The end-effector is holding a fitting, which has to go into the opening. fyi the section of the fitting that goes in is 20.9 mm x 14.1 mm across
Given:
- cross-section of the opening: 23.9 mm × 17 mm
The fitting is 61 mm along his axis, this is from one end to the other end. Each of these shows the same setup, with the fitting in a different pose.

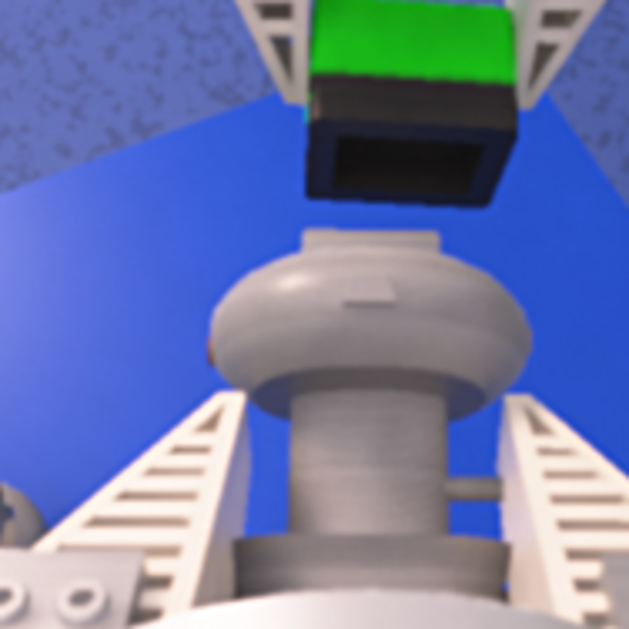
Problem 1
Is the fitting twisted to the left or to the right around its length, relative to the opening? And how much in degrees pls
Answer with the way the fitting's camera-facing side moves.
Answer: Left, 5°
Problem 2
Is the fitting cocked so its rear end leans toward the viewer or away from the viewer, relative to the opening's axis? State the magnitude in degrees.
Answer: 0°
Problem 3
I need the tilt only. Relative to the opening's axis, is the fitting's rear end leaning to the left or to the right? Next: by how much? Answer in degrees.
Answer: 0°
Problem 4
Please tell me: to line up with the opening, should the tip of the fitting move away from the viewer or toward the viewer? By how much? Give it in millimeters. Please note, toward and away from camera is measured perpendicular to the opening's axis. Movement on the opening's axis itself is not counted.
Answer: Away, 1 mm
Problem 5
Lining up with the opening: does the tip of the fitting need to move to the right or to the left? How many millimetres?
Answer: Right, 6 mm
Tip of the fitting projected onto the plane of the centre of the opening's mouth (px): (371, 163)

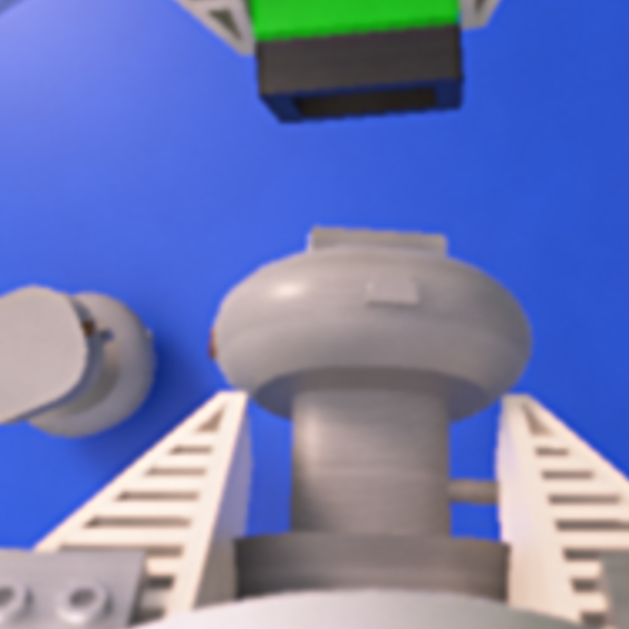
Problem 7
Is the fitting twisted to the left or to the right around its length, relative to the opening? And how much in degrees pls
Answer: Right, 12°
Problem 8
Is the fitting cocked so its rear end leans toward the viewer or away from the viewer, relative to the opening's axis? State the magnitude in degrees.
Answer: Toward, 22°
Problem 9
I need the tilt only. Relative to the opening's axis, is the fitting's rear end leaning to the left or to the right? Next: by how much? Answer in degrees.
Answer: Left, 4°
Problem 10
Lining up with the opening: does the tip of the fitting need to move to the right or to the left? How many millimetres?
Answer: 0 mm
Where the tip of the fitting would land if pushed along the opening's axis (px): (362, 87)

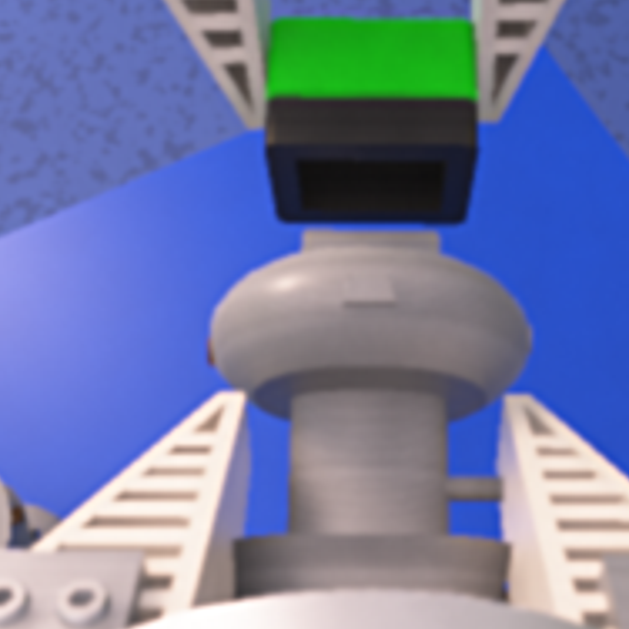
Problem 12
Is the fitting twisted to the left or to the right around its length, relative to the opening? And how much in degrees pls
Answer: 0°
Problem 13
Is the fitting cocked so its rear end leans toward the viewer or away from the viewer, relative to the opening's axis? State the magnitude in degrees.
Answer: 0°
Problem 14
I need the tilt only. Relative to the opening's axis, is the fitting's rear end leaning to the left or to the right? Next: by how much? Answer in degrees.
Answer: 0°
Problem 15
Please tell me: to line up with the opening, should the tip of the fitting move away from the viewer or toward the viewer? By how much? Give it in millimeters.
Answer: 0 mm
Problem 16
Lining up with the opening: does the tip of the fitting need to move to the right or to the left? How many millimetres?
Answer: 0 mm
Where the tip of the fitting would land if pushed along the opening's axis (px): (371, 187)

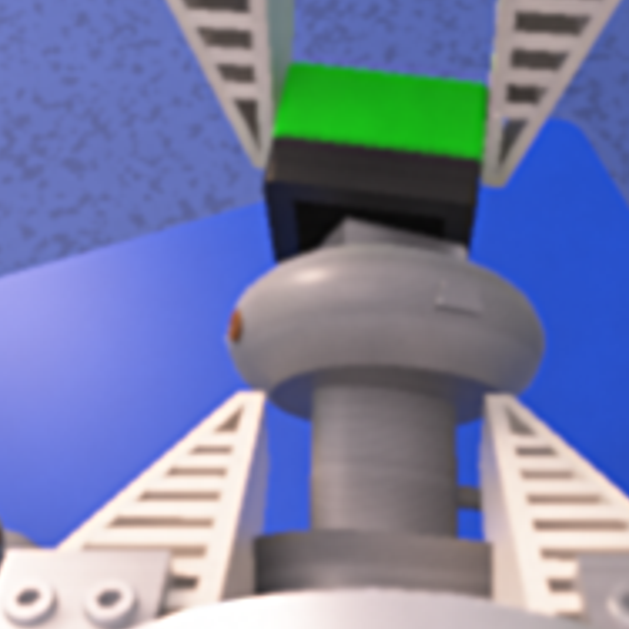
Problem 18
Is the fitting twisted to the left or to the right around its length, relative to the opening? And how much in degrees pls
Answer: Right, 25°
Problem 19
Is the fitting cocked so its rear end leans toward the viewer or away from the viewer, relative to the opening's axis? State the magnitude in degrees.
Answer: Away, 4°
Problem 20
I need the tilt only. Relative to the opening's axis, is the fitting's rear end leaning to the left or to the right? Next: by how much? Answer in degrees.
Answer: Right, 8°
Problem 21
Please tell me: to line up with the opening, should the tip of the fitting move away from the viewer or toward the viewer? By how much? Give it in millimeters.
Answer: Away, 1 mm
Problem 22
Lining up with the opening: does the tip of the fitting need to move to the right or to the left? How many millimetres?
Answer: Left, 3 mm
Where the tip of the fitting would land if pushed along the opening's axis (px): (389, 235)

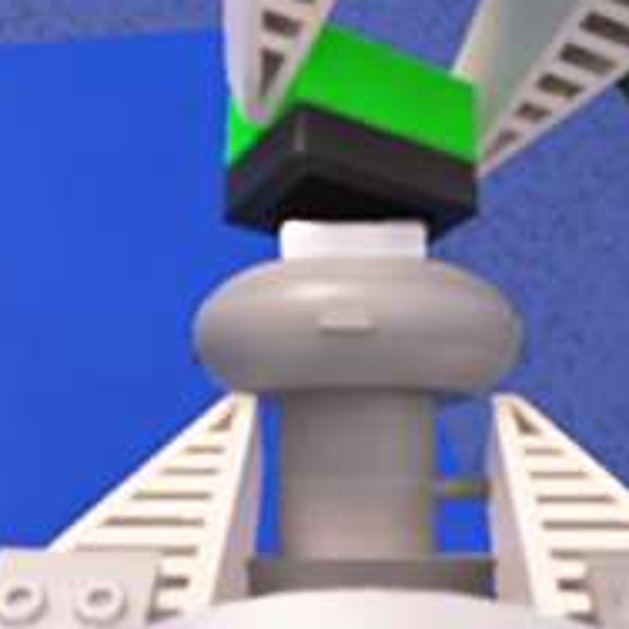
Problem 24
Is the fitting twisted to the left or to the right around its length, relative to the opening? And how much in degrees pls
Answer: Left, 36°
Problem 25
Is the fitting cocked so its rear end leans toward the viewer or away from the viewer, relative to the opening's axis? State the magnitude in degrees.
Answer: Away, 11°
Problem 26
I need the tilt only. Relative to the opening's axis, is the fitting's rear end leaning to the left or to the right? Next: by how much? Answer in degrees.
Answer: Right, 1°
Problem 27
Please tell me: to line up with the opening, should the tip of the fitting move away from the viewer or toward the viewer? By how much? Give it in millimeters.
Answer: Away, 2 mm
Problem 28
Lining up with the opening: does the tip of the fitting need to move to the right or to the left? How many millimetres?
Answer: Left, 1 mm
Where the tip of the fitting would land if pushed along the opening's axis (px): (357, 210)
